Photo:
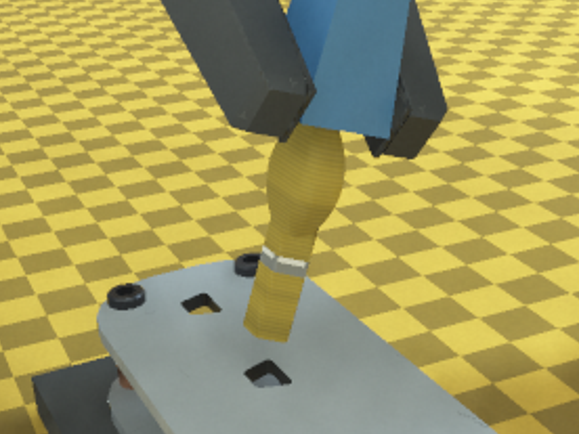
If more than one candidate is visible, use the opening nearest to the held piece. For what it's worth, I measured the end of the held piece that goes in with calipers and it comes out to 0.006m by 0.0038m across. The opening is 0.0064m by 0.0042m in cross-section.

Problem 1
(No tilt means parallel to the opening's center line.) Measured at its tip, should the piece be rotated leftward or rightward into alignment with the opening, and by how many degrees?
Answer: Rightward, 18°
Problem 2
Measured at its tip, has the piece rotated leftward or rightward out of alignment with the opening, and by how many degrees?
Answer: Leftward, 18°
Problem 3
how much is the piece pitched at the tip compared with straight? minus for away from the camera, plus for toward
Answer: +8°
